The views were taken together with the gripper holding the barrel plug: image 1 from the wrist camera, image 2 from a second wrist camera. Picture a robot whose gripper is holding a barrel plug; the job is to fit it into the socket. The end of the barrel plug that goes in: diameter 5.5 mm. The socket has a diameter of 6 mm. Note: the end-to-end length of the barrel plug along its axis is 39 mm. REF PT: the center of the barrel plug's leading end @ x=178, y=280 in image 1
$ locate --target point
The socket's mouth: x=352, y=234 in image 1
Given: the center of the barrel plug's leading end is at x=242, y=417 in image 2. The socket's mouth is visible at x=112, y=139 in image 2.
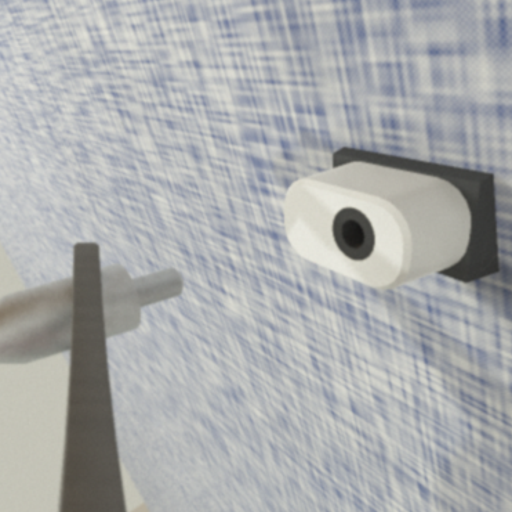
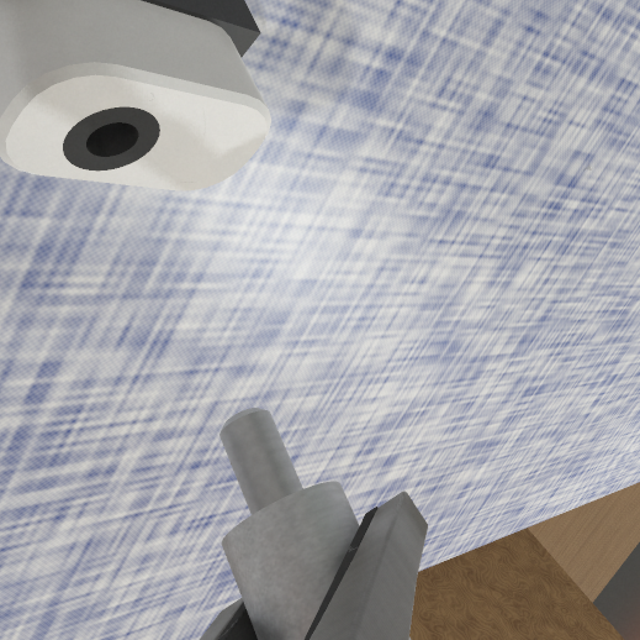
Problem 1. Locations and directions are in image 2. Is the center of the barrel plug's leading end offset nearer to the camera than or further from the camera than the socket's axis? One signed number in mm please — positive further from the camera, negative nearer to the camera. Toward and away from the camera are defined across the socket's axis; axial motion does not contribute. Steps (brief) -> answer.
Image 2: leading end at x=242, y=417, socket at x=112, y=139
Image 1: leading end at x=178, y=280, socket at x=352, y=234
Let g be the gap along the axis, d the offset away from image 2's camera, and s the offset to the right in image 2
s ≈ 1.1 mm
In image 2 it looks 31.3 mm out along the axis: 0.78 g + 0.63 d = 31.3
In image 1 it looks -2.7 mm across the axis (down is positive): -0.98 d + 0.21 s = -2.7
Solving: g = 37.7 mm, d = 3.0 mm
Final answer: +3.0
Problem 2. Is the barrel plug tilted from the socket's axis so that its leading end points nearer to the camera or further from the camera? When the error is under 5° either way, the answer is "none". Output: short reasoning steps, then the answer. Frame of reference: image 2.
If it were straight, the barrel plug would be seen about 69° from end-on
It's seen about 71° from end-on
Its back end leans 71 - 69 = 2° further from the camera, so its leading end points nearer to the camera
Final answer: none
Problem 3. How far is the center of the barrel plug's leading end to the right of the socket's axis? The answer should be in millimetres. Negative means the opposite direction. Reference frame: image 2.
+1.1
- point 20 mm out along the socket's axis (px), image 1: x=268, y=264
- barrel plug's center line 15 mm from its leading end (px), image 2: x=298, y=551
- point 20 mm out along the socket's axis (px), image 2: x=169, y=272
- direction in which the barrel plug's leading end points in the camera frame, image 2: [-0.48, -0.78, 0.39]
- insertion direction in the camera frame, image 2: [-0.50, -0.76, 0.42]
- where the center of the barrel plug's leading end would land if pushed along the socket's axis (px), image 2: x=127, y=151
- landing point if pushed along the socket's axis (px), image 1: x=342, y=223
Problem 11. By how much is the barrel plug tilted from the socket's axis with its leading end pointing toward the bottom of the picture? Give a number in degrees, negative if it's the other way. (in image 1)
+2
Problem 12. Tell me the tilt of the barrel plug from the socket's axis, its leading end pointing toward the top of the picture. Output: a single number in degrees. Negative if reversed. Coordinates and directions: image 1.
-2
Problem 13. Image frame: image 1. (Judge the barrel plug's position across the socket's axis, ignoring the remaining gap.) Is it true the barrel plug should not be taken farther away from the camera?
Yes
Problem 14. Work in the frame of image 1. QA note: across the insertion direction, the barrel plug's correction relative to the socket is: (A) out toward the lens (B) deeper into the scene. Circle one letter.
A
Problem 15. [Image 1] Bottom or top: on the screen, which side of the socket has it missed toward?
top
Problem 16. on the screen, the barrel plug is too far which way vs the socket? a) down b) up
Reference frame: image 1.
b
